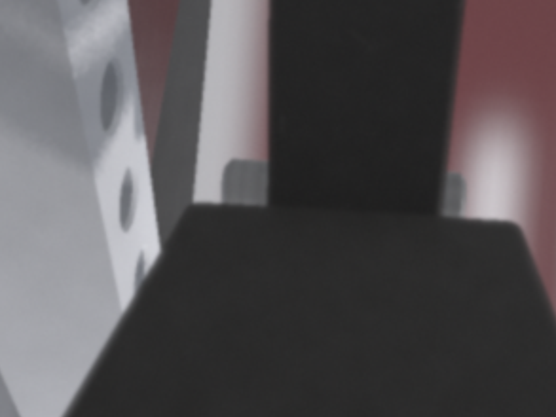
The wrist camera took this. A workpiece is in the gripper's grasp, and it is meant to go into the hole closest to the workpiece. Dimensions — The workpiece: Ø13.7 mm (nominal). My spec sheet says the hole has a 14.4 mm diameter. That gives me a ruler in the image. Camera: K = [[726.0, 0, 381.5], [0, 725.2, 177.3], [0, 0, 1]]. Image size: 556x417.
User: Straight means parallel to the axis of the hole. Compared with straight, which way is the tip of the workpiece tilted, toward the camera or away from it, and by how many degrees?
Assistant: Away from the camera, 3.9°
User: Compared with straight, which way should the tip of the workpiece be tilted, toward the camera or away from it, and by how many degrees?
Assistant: Toward the camera, 3.9°
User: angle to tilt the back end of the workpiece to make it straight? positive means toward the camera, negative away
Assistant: -3.9°
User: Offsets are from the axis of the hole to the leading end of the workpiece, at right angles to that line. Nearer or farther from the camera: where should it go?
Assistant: nearer
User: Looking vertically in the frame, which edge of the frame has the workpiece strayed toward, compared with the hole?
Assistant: The top edge
